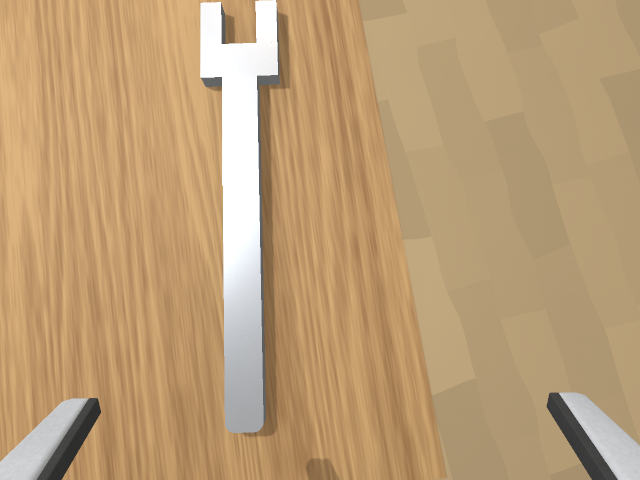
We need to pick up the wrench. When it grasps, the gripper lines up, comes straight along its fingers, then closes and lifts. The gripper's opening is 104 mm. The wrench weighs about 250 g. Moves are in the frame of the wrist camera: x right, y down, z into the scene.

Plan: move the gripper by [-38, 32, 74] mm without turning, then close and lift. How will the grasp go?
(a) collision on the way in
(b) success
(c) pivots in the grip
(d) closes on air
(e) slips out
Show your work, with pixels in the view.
Open fingertips: [89, 421] and [358, 418]
Their height above the table: 21 mm
Way in: clear.
Between the pads: nothing. They close 12 mm short of it.
Answer: d

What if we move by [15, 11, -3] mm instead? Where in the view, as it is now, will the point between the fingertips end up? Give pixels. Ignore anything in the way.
[389, 453]

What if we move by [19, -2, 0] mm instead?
[403, 391]

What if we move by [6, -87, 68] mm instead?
[338, 108]
